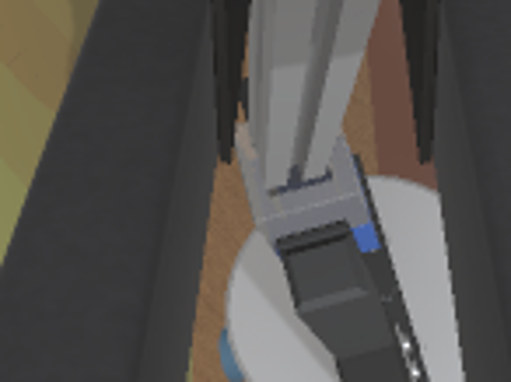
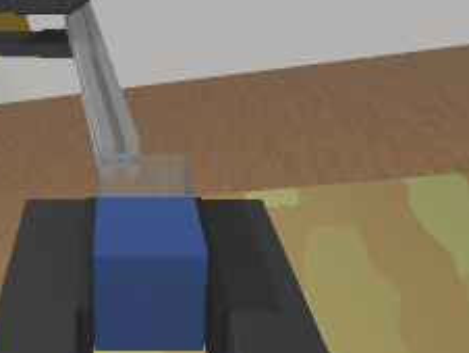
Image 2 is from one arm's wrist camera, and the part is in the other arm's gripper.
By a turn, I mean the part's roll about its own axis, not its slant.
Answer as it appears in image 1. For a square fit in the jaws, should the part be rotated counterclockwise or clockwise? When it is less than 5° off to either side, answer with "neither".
clockwise
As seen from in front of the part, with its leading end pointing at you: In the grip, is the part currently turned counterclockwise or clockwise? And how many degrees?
clockwise, 15°
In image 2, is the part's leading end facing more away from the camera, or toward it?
toward
